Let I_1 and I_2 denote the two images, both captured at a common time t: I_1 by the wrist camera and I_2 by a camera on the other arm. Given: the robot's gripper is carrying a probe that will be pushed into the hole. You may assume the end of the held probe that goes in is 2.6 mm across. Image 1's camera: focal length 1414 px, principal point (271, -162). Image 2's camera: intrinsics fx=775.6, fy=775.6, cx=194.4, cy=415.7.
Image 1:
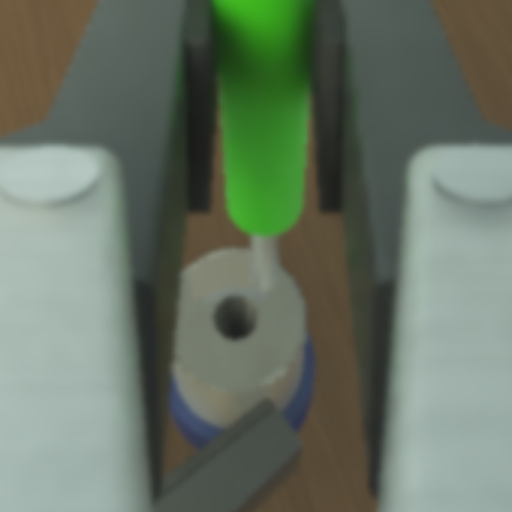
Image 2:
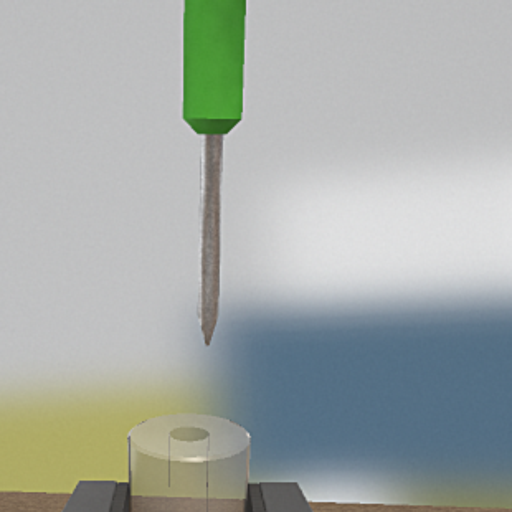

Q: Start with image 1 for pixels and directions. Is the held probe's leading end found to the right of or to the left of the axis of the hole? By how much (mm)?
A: 3.2 mm right
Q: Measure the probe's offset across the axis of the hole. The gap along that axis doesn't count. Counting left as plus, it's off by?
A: -3.2 mm
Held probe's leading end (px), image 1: (264, 290)
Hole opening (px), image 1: (235, 317)
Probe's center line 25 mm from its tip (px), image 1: (264, 205)
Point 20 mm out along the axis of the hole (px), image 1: (232, 259)
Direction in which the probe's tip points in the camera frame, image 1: [0.00, 0.57, 0.82]
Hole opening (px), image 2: (189, 433)
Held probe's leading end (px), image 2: (207, 345)
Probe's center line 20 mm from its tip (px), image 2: (211, 179)
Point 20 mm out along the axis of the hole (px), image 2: (191, 276)
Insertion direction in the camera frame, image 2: [-0.02, 0.94, 0.35]
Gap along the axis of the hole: 10.9 mm
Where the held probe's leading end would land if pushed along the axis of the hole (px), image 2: (205, 427)
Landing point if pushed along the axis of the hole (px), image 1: (264, 319)
